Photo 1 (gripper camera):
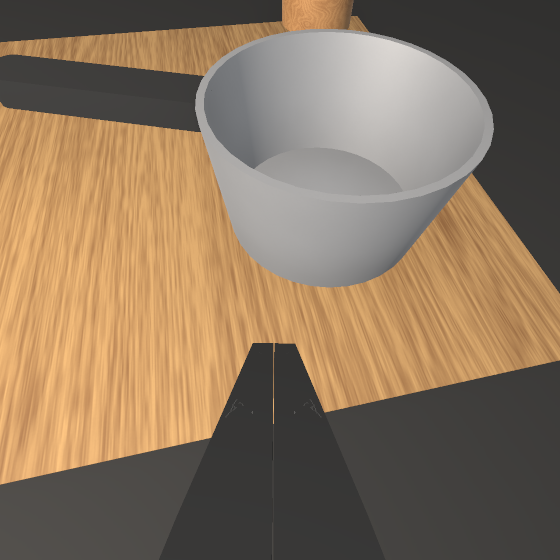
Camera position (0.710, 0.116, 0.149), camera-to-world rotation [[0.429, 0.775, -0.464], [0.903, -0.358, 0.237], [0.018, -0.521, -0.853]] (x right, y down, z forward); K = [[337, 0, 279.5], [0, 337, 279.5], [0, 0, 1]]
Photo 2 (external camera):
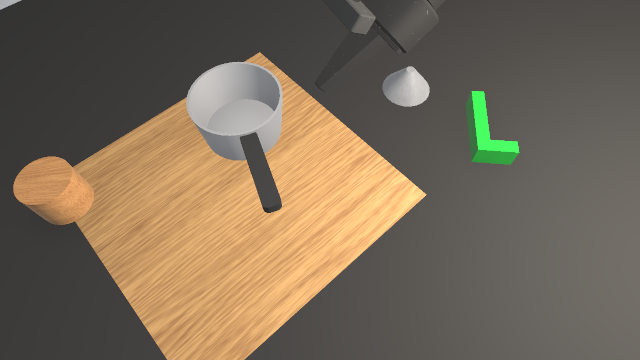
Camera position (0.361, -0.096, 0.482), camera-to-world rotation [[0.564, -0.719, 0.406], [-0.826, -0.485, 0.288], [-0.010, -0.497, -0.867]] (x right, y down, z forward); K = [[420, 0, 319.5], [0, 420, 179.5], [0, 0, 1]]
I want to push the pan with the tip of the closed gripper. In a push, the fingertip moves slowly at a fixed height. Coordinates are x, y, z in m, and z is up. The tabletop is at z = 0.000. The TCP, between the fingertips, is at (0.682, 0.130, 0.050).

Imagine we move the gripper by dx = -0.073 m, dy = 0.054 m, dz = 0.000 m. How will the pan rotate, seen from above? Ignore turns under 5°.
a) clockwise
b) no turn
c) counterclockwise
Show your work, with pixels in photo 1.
The push goes from (273, 361) to (314, 162).
In photo 1, it goes mostly up.
The center of mass is at (316, 170). Projected to the push's height, it's at (321, 132).
The push's line passes through the center of mass.
Pushing up, through the center of mass, slides it with almost no turn.
Answer: b

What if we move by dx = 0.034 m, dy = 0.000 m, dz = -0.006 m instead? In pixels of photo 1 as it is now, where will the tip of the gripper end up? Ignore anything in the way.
(326, 480)

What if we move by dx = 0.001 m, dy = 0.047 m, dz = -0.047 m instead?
(368, 352)

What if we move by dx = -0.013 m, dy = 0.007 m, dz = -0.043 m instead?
(276, 358)

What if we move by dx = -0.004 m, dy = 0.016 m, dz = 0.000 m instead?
(315, 329)
